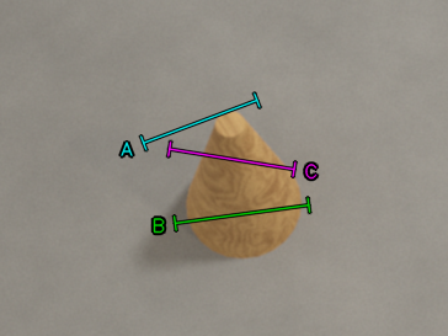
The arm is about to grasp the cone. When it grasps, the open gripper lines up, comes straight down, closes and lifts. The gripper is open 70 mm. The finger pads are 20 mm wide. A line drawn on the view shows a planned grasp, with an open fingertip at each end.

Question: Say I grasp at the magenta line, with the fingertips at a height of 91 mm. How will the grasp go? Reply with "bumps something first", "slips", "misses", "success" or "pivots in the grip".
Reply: success
